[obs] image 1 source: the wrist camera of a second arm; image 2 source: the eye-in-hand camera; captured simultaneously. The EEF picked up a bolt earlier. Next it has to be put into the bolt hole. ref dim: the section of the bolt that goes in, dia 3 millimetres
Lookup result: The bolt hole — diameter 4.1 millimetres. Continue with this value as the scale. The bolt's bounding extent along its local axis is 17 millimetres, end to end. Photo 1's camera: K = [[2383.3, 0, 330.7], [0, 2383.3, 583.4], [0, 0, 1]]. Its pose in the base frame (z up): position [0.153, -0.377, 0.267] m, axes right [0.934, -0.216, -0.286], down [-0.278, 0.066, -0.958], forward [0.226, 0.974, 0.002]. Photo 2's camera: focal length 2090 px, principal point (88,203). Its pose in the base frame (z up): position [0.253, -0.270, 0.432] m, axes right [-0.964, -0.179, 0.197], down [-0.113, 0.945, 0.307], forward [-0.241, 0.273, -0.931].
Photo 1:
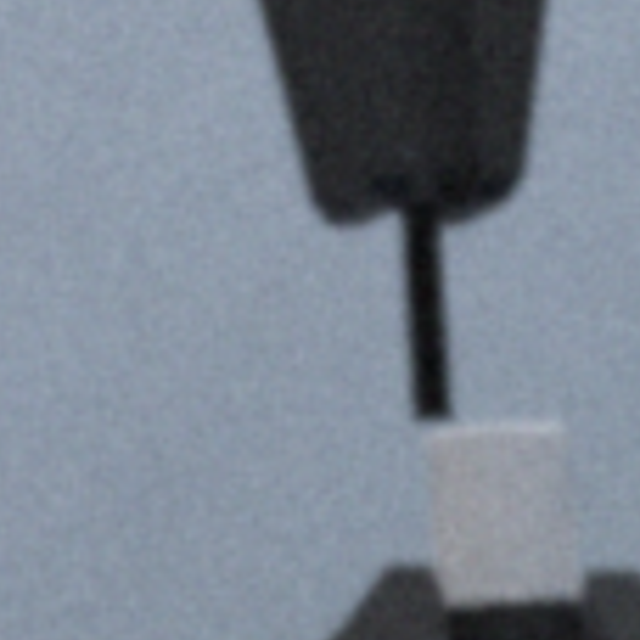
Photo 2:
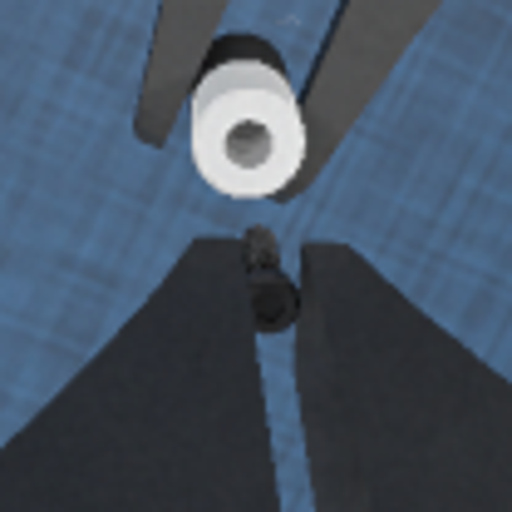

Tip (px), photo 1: (432,419)
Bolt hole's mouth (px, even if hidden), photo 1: (498,431)
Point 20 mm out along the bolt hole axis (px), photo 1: (478,124)
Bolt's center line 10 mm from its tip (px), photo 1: (423,272)
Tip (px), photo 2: (258,241)
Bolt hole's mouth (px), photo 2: (248,144)
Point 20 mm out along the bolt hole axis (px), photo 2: (259,212)
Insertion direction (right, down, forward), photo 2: [0.03, -0.27, 0.96]
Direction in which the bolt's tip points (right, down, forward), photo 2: [0.03, -0.27, 0.96]
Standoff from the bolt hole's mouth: 1.8 mm
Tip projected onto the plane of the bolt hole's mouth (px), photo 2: (257,235)
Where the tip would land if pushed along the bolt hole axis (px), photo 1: (434,446)
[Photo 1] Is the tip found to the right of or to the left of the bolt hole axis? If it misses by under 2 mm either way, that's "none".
Left
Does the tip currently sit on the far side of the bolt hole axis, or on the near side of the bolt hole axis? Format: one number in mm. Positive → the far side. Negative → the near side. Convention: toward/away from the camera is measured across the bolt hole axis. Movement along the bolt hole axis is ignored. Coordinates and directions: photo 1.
6.4
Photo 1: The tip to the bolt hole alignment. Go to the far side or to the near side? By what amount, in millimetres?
6.4 mm to the near side
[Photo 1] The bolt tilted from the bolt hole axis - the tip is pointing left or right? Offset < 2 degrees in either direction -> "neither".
neither
